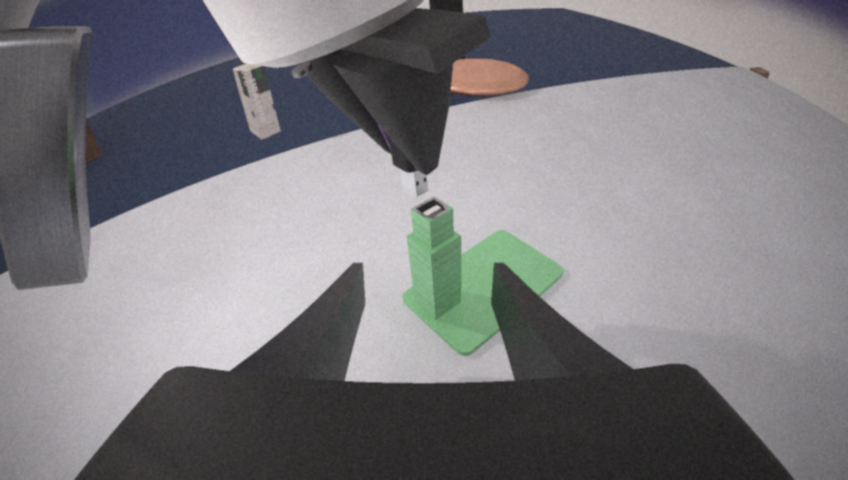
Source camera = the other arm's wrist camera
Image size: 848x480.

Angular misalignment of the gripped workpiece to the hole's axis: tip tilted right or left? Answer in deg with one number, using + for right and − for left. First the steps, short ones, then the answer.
Tip at (416, 191)
10 mm back along its center line: (413, 168)
If it were straight, that would be at (414, 168)
The difference has a component of 0.9 px left
At about 2.73 px/mm, that's 0.9 / 2.73 = 0.3 mm
Its top leans asin(0.3 / 10) = 2° that way, so its tip points right
=> 2
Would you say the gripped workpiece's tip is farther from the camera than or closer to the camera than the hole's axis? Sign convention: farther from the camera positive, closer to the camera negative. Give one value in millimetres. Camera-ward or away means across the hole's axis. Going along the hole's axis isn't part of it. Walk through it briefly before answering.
Tip at (416, 191), hole at (431, 208)
Gap along the axis ≈ 0.3 mm
Pushed straight in, it lands at (416, 191)
Its miss has a component of 17.8 px farther from the camera
Scale that way ≈ 1.57 px/mm
Offset = 17.8 / 1.57 = 11.3 mm
=> 11.3
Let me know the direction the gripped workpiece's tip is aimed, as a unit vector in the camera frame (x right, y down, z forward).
[0.10, 0.77, 0.63]
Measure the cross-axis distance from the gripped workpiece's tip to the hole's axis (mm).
12.4 mm
